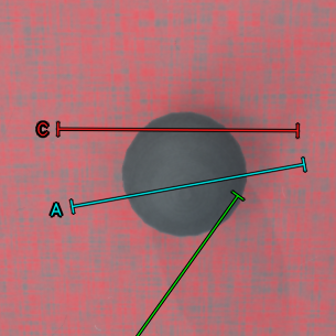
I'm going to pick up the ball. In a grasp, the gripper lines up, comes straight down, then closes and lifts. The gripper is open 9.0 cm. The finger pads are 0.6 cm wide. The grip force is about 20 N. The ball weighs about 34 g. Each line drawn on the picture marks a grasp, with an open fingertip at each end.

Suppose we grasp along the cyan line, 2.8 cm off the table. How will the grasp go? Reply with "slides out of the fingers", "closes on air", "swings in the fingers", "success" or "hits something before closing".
success
